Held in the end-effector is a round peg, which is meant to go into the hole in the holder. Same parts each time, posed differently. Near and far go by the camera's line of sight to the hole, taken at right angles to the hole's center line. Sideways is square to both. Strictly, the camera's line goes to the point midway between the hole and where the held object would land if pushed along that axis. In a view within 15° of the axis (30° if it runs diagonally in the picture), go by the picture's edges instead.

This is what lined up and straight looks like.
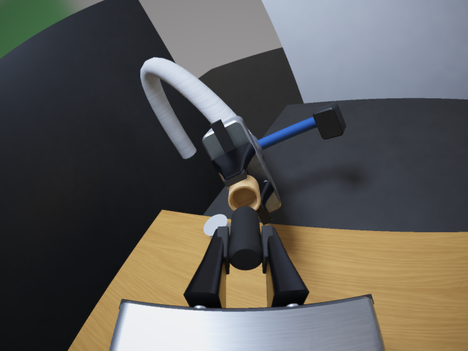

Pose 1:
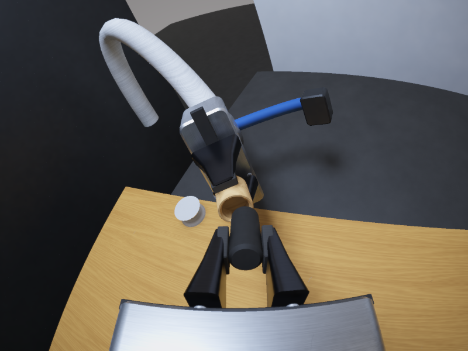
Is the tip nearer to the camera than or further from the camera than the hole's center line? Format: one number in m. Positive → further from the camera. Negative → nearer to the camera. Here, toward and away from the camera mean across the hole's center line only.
0.0020
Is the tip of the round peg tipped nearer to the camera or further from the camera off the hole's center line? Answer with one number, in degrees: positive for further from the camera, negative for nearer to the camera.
13.0
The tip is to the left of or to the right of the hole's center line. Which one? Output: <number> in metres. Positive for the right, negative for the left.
0.0044
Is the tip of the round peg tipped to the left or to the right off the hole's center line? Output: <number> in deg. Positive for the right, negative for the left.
7.1
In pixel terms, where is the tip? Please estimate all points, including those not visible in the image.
x=244, y=217
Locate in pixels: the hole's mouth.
x=235, y=209
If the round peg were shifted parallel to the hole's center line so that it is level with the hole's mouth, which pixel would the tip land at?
x=243, y=210
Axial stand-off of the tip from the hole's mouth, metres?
0.0070 m

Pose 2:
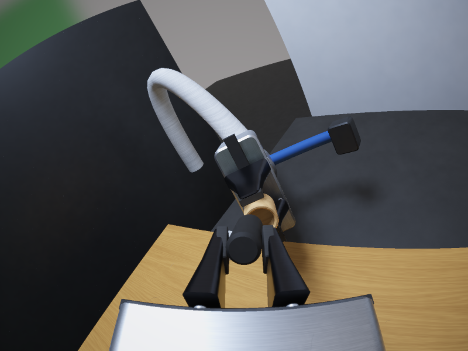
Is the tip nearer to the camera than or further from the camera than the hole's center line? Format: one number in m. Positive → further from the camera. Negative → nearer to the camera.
-0.0021
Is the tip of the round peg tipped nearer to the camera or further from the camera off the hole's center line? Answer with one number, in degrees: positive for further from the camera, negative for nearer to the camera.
13.8
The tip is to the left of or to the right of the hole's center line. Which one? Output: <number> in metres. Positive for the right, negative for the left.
-0.0079
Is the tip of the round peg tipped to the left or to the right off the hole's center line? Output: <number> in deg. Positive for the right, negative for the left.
3.7
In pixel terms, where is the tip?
x=249, y=226
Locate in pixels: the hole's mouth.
x=261, y=221
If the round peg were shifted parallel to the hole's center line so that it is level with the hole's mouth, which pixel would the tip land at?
x=249, y=219
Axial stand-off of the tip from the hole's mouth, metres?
0.0097 m

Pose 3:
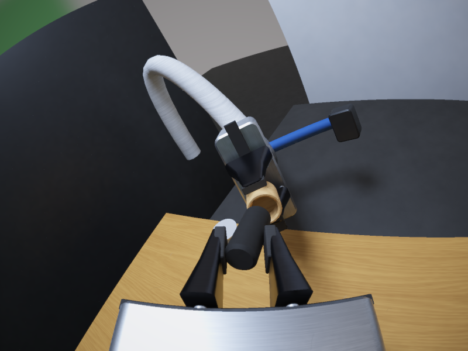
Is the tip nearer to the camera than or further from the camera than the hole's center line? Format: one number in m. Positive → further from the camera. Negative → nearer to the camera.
-0.0016
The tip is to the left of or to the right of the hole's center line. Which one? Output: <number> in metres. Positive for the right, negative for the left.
-0.0050
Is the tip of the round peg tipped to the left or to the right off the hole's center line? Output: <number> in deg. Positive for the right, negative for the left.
15.5
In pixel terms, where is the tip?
x=257, y=216
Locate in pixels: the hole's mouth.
x=264, y=209
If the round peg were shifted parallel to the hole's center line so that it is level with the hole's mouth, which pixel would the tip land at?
x=257, y=209
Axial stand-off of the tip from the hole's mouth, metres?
0.0102 m

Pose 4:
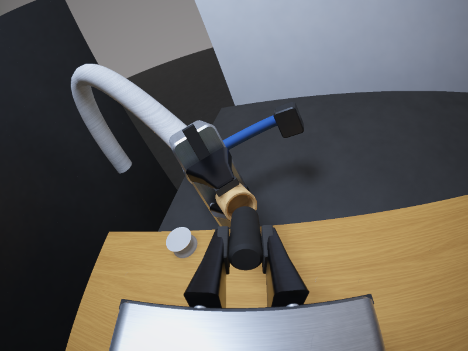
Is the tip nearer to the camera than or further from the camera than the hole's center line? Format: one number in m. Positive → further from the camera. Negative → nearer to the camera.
-0.0014
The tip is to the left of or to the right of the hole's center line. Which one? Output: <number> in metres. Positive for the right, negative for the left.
-0.0019
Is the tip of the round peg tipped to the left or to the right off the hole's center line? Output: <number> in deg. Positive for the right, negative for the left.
17.5
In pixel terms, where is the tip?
x=244, y=217
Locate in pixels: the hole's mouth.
x=241, y=208
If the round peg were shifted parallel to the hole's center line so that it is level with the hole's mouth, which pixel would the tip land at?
x=238, y=208
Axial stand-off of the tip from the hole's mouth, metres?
0.0127 m

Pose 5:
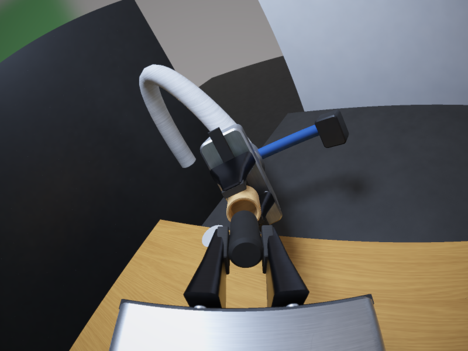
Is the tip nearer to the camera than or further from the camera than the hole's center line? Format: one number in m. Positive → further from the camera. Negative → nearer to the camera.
0.0003
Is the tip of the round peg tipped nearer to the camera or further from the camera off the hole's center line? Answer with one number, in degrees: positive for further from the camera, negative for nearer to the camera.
6.6
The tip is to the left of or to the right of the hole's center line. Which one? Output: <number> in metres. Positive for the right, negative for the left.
0.0001
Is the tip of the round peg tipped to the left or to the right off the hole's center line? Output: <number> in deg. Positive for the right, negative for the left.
-1.2
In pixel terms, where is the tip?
x=244, y=222
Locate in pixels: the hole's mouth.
x=243, y=213
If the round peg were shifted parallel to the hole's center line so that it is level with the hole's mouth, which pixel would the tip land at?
x=243, y=213
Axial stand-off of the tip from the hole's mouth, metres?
0.0122 m
